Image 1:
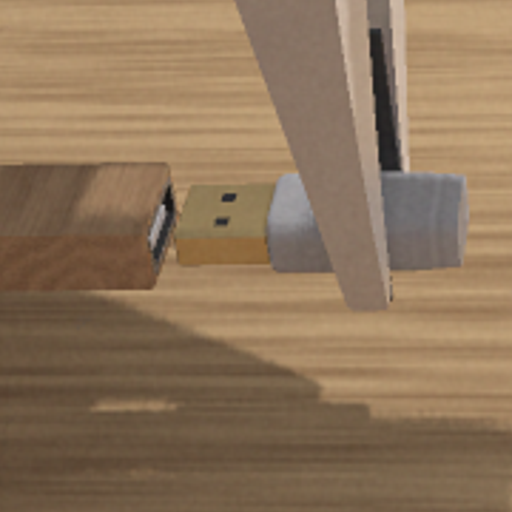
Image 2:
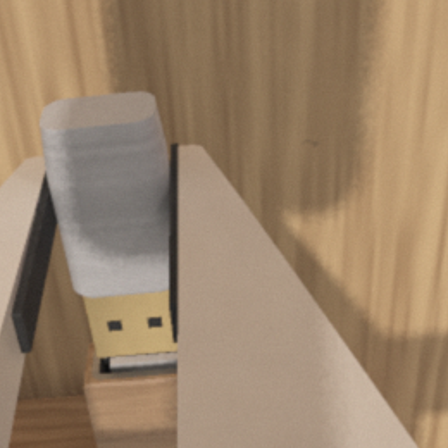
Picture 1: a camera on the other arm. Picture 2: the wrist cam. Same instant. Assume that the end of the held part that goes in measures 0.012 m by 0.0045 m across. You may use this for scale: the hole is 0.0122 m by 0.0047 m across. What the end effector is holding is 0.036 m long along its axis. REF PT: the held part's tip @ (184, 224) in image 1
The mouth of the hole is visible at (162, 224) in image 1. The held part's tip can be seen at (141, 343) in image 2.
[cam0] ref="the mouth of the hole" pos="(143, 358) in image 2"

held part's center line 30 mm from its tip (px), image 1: (416, 221)
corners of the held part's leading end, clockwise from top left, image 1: (189, 184), (195, 212), (178, 266), (172, 237)
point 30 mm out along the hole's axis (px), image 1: (393, 221)
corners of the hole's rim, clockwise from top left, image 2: (100, 350), (186, 343), (187, 367), (98, 374)
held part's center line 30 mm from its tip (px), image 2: (106, 155)
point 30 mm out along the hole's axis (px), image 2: (113, 177)
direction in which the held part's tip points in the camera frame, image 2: [0.10, 0.82, 0.56]
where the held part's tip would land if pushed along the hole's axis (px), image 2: (143, 358)
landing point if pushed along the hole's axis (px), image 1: (162, 225)
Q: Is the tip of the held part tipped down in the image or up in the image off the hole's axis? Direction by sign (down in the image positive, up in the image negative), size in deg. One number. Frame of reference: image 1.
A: 0
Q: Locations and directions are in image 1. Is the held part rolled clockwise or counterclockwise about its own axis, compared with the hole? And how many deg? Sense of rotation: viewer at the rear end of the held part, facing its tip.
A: 0 degrees
